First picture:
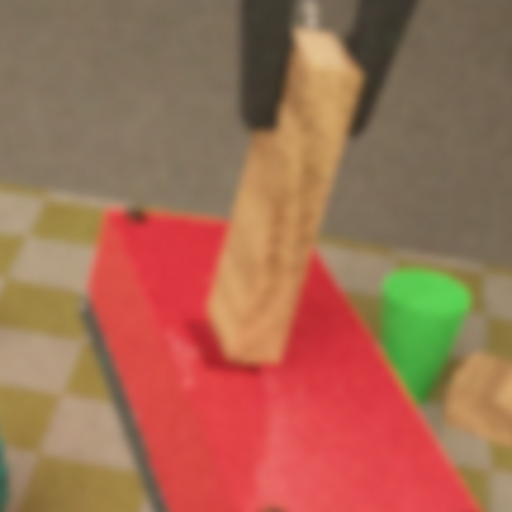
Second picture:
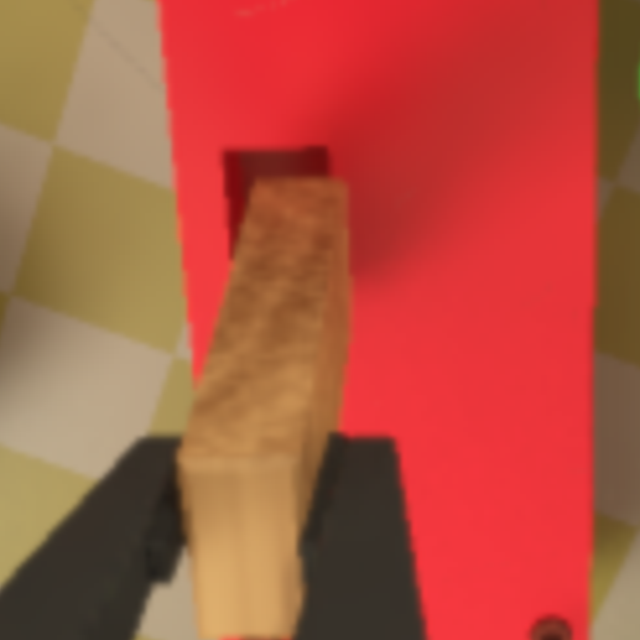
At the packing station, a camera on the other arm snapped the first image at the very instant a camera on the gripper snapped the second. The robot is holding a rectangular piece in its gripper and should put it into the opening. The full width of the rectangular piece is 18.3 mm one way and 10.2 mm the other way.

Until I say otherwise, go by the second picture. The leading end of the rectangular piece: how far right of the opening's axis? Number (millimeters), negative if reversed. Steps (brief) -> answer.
Leading end at [305, 249], opening at [280, 230]
Gap along the axis ≈ 2.9 mm
Pushed straight in, it lands at [306, 240]
Its miss has a component of 27.1 px right
Scale that way ≈ 8.51 px/mm
Offset = 27.1 / 8.51 = 3.2 mm
Answer: 3.2
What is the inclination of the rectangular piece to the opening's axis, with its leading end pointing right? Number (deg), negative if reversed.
1
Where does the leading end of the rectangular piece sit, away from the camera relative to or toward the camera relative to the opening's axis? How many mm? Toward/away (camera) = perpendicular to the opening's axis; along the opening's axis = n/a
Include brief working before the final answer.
The second picture: leading end at [305, 249], opening at [280, 230]
The first picture: leading end at [241, 339], opening at [222, 346]
Let g be the gap along the axis, d the offset away from the second picture's camera, and s the offset to the right in the second picture
s ≈ 3.2 mm
In the second picture it looks 1.7 mm out along the axis: 0.36 g + 0.93 d - 0.02 s = 1.7
In the first picture it looks 2.5 mm out along the axis: 0.89 g - 0.46 d + 0.09 s = 2.5
Solving: g = 2.9 mm, d = 0.8 mm
Answer: Away, 0.8 mm
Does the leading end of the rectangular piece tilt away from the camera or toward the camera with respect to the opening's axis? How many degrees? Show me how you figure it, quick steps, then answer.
Leading end at [305, 249]
50 mm back along its center line: [263, 467]
If it were straight, that would be at [279, 450]
The difference has a component of 19.1 px away from the camera
At about 9.57 px/mm, that's 19.1 / 9.57 = 2.0 mm
Its back end leans asin(2.0 / 50) = 2° that way, so its leading end points toward the camera
Answer: Toward, 2°
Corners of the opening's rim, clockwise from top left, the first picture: [181, 318], [237, 323], [264, 376], [205, 371]
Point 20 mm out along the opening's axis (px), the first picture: [247, 260]
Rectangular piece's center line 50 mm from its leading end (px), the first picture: [303, 118]
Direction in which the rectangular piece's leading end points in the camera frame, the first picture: [-0.18, 0.83, 0.53]
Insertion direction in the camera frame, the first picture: [-0.21, 0.84, 0.50]
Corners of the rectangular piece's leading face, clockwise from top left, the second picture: [264, 183], [338, 182], [345, 312], [274, 314]
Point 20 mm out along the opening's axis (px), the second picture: [269, 296]
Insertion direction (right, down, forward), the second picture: [-0.08, -0.42, 0.90]
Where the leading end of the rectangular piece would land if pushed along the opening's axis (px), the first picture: [237, 351]
